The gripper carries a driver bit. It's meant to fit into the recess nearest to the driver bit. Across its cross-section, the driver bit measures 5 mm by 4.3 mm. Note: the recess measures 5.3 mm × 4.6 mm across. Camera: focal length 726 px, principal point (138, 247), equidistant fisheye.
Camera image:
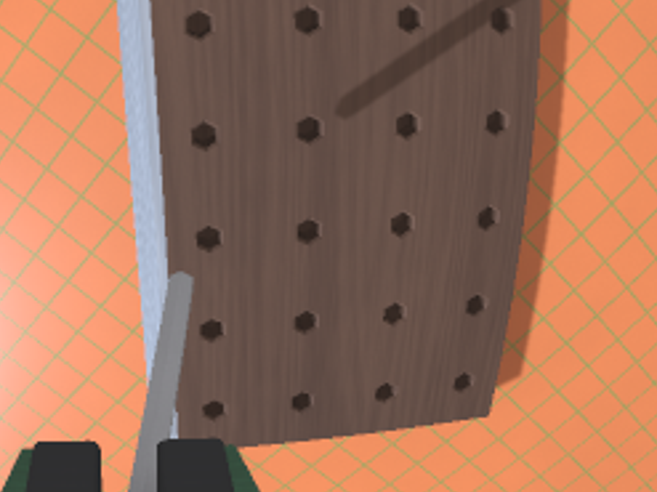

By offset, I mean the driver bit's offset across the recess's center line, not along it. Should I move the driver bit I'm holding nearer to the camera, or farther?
I should move it farther.

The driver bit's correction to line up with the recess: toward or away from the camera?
Away

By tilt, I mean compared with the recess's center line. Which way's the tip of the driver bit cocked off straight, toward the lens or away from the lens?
Toward

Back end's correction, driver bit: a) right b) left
a

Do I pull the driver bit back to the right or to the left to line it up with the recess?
right

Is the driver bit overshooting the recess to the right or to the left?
left
